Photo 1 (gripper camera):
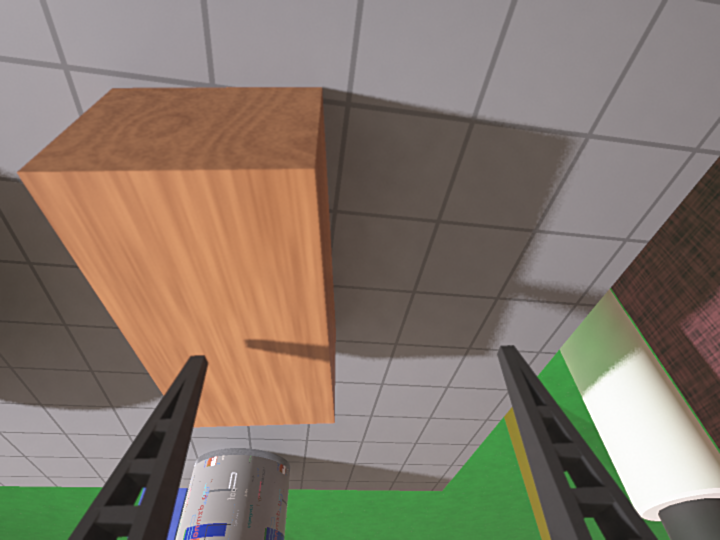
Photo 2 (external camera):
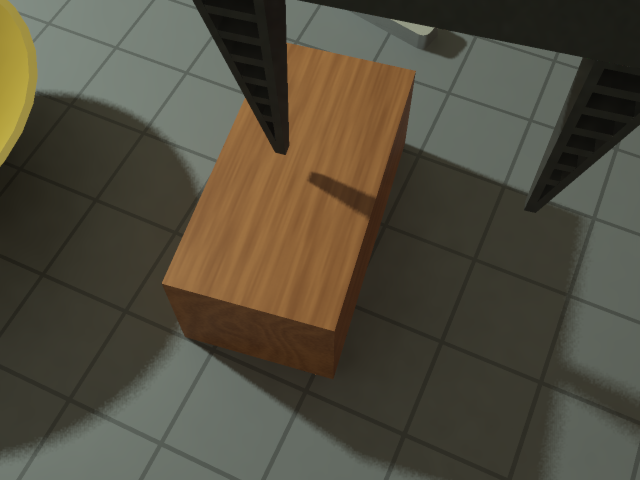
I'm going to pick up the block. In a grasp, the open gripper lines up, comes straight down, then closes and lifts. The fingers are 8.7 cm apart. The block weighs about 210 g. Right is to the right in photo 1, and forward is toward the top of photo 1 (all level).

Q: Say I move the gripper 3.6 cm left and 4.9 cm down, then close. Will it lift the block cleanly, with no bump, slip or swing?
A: Yes
